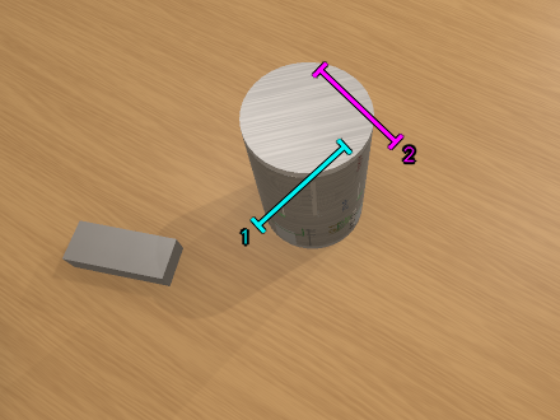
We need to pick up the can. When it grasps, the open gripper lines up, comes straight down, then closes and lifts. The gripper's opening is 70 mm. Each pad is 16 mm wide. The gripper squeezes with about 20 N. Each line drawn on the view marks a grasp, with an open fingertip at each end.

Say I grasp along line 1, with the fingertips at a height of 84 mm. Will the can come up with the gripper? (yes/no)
no
